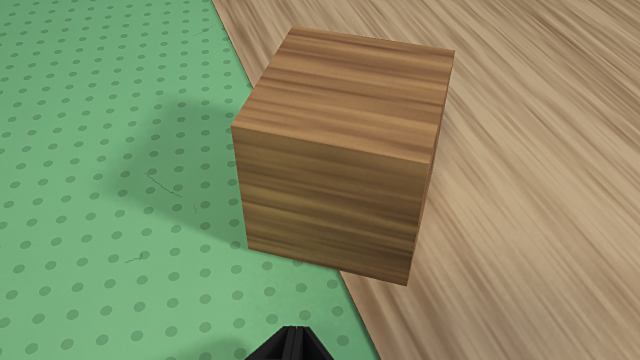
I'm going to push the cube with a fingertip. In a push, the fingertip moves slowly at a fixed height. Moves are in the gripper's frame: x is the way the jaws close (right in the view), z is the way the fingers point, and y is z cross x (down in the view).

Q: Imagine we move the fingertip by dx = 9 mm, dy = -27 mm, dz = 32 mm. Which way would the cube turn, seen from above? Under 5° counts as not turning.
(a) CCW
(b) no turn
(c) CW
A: b

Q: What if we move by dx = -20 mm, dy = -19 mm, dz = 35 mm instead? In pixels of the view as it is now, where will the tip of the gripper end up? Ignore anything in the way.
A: (236, 234)
